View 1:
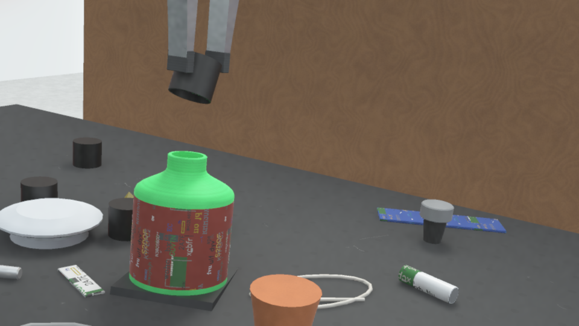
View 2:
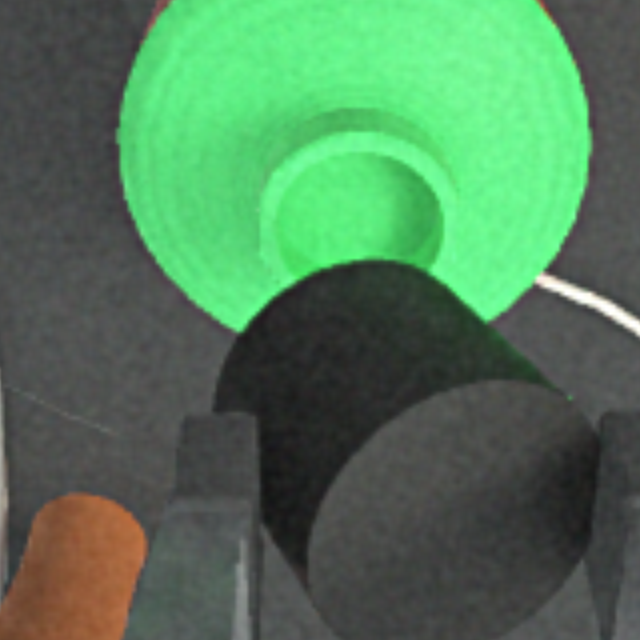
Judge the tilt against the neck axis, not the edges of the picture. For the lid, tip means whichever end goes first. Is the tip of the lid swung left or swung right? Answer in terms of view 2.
It's swung left.
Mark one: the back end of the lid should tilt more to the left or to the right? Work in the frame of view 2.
left
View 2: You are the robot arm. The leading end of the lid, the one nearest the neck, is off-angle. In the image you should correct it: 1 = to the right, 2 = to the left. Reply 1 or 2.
1
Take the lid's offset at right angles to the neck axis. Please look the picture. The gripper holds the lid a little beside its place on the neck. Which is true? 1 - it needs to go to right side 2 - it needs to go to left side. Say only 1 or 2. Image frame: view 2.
1
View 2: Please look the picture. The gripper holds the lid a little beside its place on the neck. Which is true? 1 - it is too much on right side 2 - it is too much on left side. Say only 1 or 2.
2
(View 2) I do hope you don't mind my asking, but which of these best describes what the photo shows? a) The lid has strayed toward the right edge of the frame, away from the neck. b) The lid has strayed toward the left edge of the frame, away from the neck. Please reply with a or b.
b
